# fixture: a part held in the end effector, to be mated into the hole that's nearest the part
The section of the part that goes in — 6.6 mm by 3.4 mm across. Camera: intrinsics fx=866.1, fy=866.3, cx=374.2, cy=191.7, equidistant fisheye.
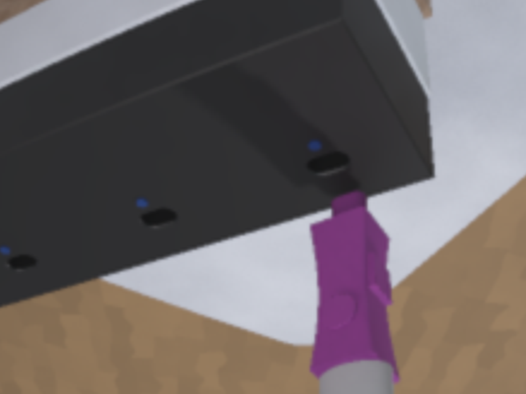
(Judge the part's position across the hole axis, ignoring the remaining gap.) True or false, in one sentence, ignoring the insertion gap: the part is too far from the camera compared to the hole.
True, it is too far from the camera.
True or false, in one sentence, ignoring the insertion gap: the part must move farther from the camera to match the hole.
False, it must not move farther from the camera.
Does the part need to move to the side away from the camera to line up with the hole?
No
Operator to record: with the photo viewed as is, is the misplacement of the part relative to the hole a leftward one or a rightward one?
Rightward
